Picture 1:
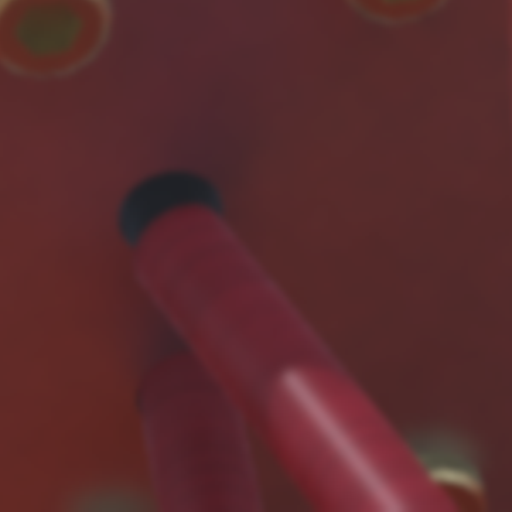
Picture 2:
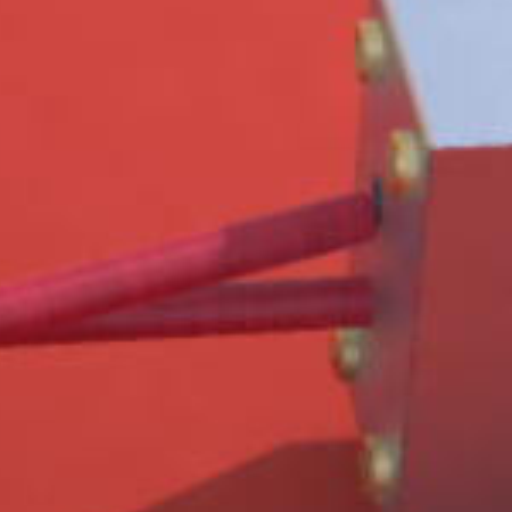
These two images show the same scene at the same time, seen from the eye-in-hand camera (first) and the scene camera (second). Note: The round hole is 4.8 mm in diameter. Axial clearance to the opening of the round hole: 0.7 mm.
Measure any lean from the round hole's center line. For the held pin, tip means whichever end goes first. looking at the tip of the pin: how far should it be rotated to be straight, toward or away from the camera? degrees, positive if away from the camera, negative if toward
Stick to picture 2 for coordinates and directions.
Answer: -13.7°
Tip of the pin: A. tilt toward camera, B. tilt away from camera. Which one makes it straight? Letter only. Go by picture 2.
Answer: A
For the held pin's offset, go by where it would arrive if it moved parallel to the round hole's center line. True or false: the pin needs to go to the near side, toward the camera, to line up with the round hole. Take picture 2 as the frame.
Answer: True
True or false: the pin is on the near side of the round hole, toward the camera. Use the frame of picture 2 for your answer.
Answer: False
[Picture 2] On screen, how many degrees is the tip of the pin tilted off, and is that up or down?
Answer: 11.1°, up
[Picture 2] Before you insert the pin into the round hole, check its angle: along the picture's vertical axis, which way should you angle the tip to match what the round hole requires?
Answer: Down
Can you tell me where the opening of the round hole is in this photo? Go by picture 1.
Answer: (170, 214)
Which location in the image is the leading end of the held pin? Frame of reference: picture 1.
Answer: (175, 243)
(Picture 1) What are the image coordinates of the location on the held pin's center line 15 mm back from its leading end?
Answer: (322, 428)
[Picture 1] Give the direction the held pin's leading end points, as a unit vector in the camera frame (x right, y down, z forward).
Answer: [-0.56, -0.38, 0.74]
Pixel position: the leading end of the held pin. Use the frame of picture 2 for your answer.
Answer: (368, 214)
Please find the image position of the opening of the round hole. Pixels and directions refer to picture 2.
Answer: (377, 202)
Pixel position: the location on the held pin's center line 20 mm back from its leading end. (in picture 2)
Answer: (151, 273)
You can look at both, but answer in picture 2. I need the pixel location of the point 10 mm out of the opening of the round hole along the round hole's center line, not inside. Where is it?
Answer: (258, 208)
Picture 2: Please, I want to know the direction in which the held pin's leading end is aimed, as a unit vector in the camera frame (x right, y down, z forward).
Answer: [0.91, -0.24, 0.32]
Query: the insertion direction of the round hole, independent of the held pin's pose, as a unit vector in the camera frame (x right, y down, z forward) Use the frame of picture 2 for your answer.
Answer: [0.99, -0.05, 0.10]
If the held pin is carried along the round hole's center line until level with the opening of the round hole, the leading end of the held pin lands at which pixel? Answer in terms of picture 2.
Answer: (376, 214)
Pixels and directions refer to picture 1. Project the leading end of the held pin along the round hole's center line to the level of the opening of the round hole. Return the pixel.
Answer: (173, 234)
